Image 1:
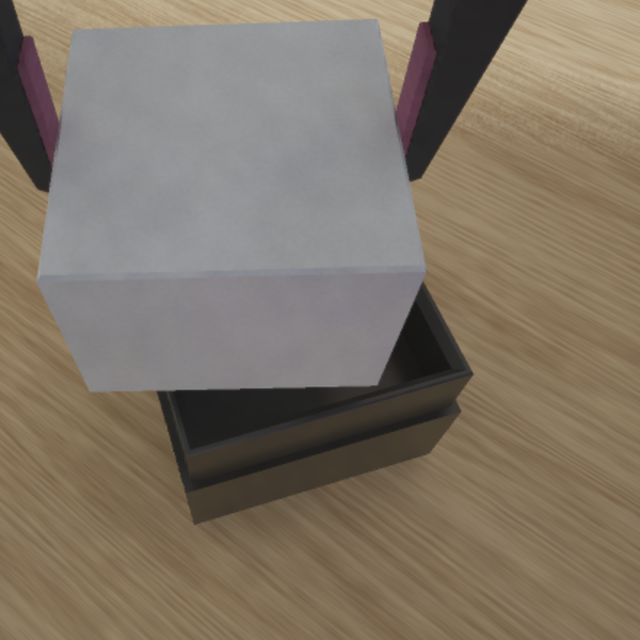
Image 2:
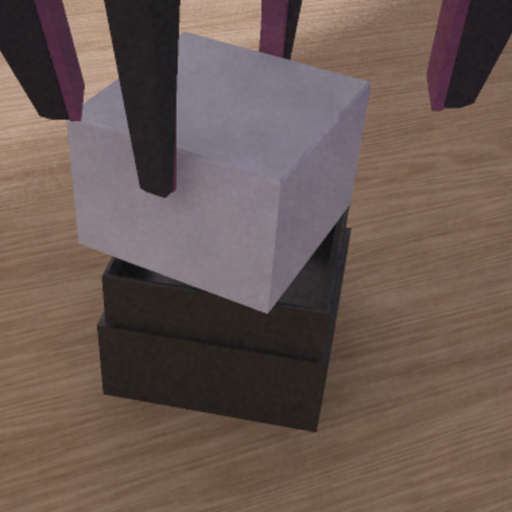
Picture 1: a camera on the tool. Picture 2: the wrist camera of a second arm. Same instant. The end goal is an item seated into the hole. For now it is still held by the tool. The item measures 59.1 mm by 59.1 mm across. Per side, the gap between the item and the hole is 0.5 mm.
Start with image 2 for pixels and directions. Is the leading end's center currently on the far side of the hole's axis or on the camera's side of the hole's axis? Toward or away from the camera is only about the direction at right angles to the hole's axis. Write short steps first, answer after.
Image 2: leading end at x=220, y=224, hole at x=236, y=227
Image 1: leading end at x=230, y=273, hole at x=283, y=292
Let g be the gap along the axis, d the offset away from image 2's camera, and s the offset to the right in image 2
s ≈ -5.0 mm
In image 2 it looks 0.5 mm out along the axis: 0.81 g + 0.58 d + 0.01 s = 0.5
In image 1 it looks -12.4 mm across the axis (right is positive): 0.83 d + 0.56 s = -12.4
Solving: g = 9.0 mm, d = -11.6 mm
Answer: Camera's side
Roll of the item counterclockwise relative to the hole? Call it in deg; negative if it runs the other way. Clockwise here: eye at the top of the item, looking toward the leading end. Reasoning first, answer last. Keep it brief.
Across its leading end, its midline runs from x=136, y=195 to x=309, y=255
Matched to the hole, that would run from x=125, y=209 to x=317, y=239
So it's rolled about 16° clockwise
Answer: -16
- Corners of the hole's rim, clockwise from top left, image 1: x=133, y=229, x=353, y=173, x=454, y=364, x=196, y=439
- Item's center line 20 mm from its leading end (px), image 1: x=228, y=213
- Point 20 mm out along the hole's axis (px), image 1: x=288, y=238
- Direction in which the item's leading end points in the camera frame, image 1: [0.03, 0.45, 0.89]
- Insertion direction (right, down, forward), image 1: [0.03, 0.45, 0.89]
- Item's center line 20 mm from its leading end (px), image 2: x=223, y=165
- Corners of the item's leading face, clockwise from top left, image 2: x=82, y=244, x=183, y=153, x=347, y=206, x=266, y=313
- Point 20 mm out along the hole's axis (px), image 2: x=240, y=171
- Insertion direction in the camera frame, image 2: [-0.05, 0.71, 0.70]
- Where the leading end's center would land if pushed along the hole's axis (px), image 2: x=219, y=249
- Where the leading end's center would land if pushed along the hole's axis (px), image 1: x=230, y=295
